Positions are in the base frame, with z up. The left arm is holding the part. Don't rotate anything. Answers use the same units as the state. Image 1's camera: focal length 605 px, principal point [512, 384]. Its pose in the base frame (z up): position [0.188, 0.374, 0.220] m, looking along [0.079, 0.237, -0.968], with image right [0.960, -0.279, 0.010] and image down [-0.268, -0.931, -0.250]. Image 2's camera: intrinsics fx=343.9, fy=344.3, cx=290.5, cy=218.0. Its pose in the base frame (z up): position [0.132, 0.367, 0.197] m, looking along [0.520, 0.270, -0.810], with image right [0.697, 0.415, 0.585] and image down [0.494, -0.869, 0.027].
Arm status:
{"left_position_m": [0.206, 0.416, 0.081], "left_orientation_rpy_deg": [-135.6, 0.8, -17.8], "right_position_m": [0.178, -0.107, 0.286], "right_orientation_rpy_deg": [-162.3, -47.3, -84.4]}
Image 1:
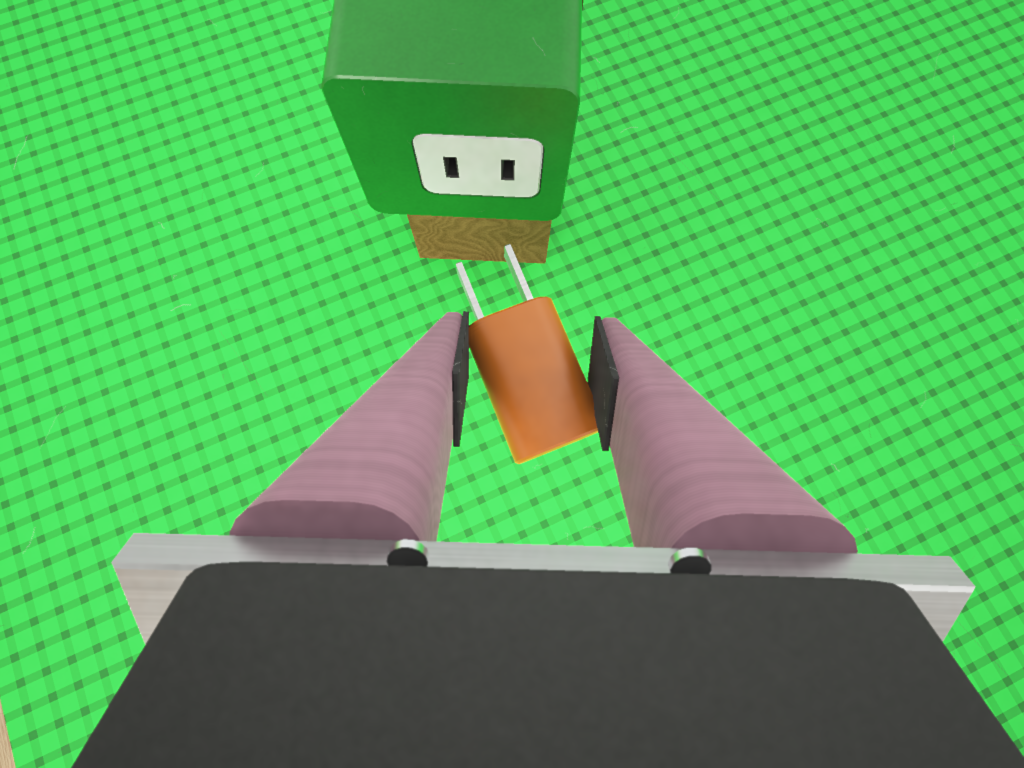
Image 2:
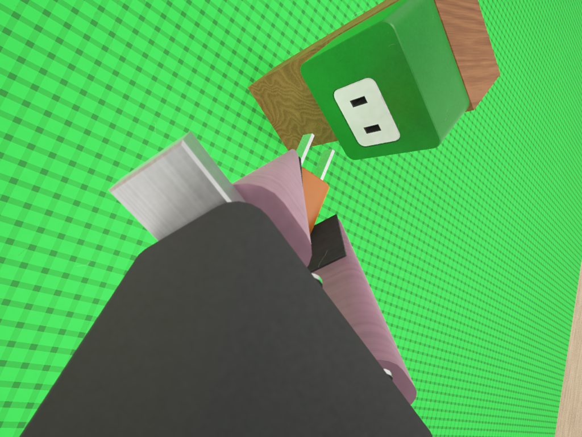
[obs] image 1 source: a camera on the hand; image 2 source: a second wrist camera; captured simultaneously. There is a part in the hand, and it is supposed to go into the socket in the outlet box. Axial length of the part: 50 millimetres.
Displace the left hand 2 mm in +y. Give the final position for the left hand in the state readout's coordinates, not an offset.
[0.206, 0.418, 0.081]
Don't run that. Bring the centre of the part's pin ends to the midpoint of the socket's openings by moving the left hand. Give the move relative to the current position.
[0.003, 0.013, 0.018]
